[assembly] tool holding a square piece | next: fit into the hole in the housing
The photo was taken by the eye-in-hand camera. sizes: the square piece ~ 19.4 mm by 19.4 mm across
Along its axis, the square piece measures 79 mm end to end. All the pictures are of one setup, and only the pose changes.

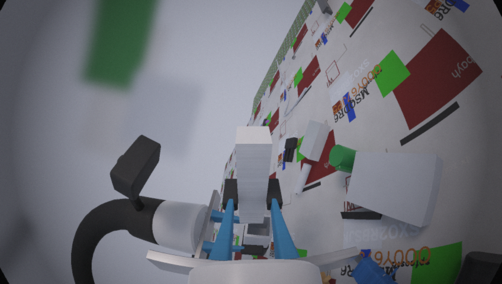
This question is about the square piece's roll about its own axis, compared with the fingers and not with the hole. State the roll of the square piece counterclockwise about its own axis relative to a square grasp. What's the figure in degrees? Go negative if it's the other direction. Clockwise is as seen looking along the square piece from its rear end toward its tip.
0

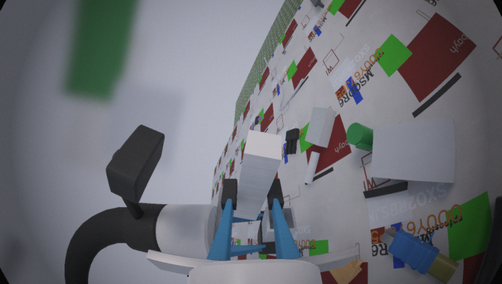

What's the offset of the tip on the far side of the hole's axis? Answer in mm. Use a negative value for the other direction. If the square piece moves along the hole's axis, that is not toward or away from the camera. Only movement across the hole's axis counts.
0.3

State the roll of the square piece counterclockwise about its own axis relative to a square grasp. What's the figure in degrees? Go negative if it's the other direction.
-8

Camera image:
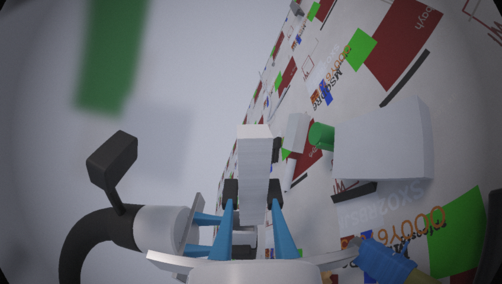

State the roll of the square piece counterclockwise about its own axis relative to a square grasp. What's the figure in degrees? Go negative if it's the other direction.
4

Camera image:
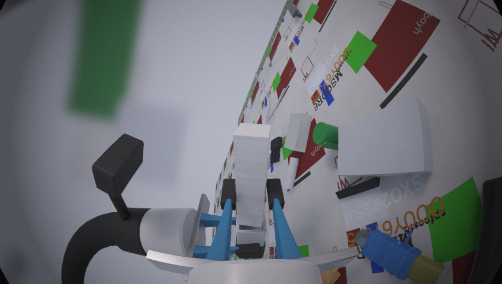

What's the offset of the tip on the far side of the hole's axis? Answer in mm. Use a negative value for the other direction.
-3.7

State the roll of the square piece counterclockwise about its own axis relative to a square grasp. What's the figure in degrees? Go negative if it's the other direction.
-10

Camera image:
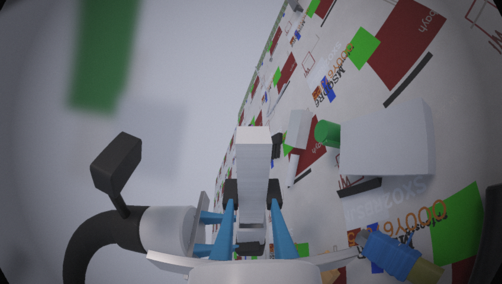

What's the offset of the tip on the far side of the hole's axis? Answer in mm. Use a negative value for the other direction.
0.0

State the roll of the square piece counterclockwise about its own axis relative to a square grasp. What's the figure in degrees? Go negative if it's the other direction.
0

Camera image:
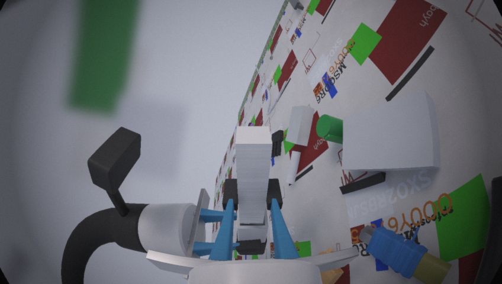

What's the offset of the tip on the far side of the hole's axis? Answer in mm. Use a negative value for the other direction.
0.0

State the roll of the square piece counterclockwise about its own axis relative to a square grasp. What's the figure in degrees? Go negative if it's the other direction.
0

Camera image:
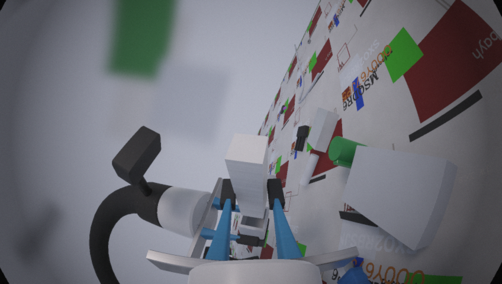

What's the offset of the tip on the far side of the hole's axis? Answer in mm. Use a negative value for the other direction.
2.8

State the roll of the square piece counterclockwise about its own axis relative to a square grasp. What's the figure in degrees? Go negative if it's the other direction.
-13
